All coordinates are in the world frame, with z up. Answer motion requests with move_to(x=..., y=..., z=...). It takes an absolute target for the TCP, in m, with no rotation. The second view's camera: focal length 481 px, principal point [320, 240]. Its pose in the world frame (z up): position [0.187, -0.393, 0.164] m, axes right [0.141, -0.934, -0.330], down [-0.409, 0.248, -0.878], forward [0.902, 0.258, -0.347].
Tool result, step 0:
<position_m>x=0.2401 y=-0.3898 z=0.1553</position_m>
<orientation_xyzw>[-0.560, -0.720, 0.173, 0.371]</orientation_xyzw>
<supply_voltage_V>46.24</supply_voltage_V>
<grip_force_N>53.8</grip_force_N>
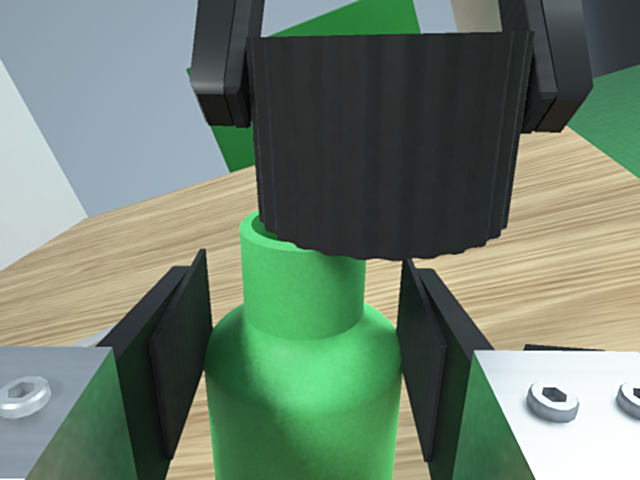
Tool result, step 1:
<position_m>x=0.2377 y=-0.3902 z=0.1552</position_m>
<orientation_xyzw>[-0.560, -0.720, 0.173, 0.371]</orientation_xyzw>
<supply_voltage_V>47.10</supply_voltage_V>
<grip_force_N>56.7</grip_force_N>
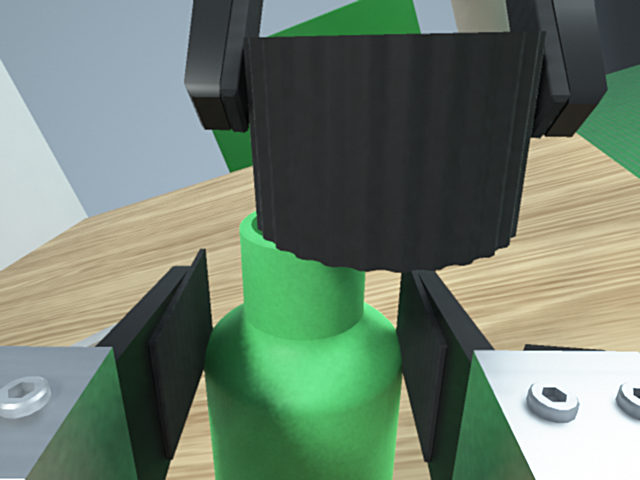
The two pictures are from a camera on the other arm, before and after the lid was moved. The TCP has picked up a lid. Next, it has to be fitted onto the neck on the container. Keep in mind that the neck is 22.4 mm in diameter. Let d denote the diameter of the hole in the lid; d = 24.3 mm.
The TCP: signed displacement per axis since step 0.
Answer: x=-0.0024 y=-0.0004 z=-0.0001
